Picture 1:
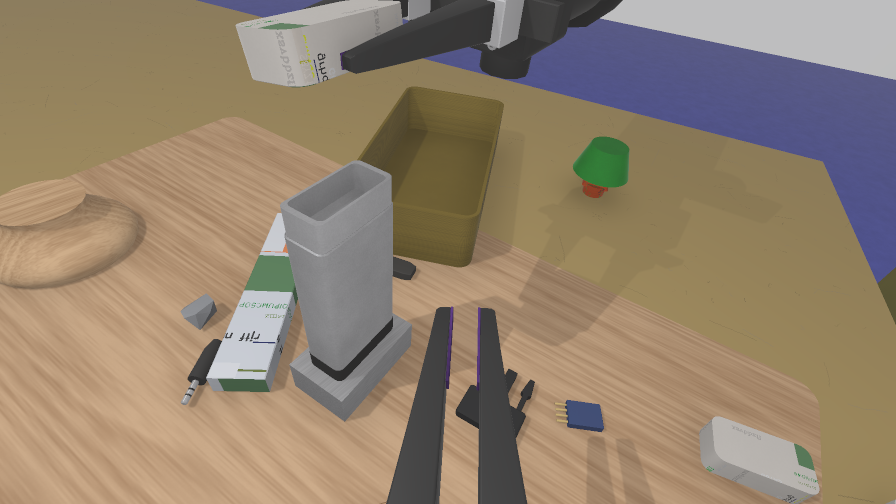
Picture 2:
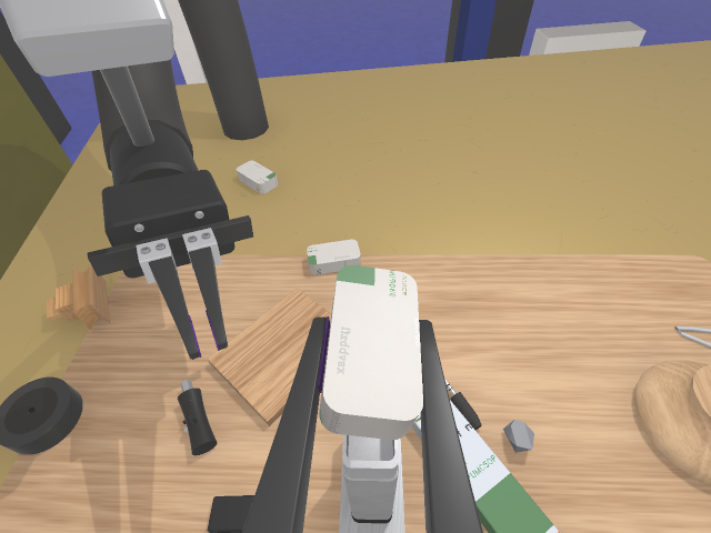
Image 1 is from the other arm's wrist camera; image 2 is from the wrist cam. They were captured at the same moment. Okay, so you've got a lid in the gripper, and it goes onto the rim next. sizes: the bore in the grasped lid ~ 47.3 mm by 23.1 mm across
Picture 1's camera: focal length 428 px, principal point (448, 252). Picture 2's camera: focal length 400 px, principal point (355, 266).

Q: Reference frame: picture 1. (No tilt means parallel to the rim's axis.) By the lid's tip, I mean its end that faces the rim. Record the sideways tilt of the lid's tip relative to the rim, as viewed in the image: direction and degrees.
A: Right, 7°
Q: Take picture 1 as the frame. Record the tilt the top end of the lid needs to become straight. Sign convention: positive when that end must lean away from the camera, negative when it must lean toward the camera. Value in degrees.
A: -7°
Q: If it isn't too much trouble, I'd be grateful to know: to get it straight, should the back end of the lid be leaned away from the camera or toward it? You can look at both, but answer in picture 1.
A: Toward
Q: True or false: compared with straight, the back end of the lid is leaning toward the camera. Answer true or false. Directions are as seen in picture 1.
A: false
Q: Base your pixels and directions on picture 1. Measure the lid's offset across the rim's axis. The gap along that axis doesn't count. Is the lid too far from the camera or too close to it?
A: Too far from the camera, by 2 mm.
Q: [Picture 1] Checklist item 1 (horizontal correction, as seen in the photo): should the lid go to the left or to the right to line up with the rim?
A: Left
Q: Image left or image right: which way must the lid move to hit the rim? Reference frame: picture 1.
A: Image left
